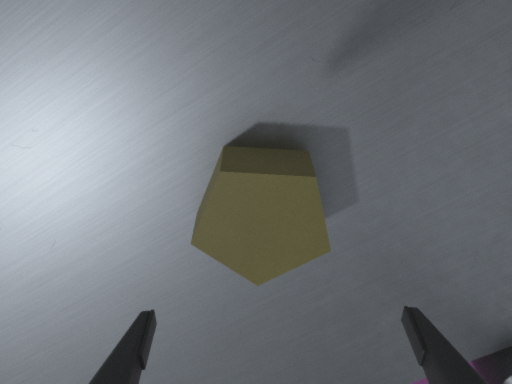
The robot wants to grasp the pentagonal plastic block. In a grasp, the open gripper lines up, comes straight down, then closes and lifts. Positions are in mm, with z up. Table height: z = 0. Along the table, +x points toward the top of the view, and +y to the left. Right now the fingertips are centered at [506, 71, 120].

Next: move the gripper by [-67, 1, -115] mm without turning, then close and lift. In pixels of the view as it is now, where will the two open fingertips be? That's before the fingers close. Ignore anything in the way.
[200, 257] and [330, 256]

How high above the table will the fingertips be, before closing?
5 mm

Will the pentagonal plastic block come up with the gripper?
No

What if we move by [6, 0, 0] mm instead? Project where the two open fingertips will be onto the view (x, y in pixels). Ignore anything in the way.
[153, 304] and [405, 301]

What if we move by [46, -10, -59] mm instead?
[195, 131] and [402, 128]

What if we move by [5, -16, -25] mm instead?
[207, 260] and [425, 257]
